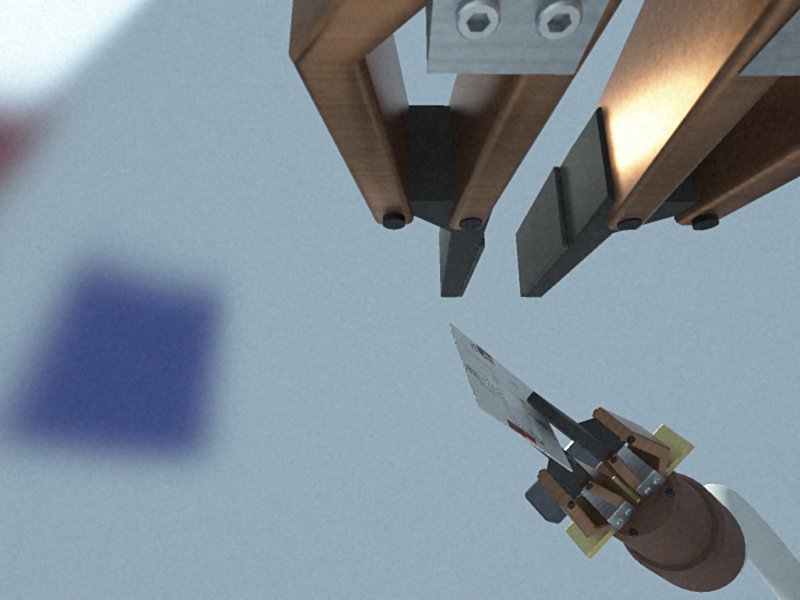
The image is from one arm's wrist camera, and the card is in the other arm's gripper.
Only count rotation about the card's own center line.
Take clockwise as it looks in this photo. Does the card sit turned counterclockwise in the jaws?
no
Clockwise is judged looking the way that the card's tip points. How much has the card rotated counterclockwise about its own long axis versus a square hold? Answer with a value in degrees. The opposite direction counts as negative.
18.9
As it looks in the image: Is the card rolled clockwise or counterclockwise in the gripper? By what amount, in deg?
18.9° clockwise
